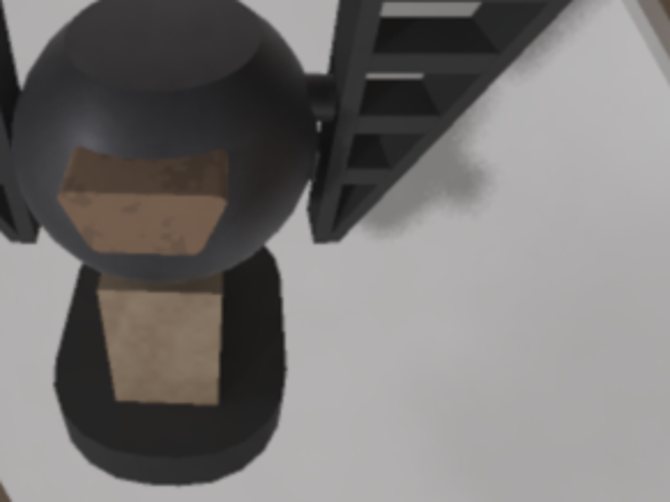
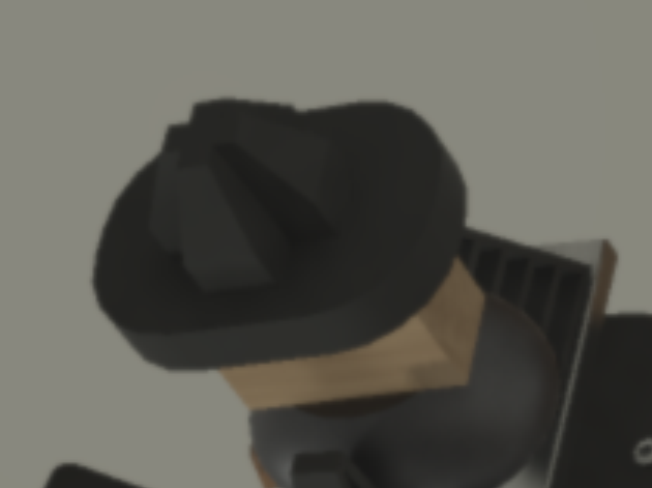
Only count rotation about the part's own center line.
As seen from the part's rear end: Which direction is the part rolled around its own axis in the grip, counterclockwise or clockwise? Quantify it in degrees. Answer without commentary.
clockwise, 3°
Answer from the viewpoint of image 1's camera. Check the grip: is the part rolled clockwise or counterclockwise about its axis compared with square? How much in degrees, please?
clockwise, 3°
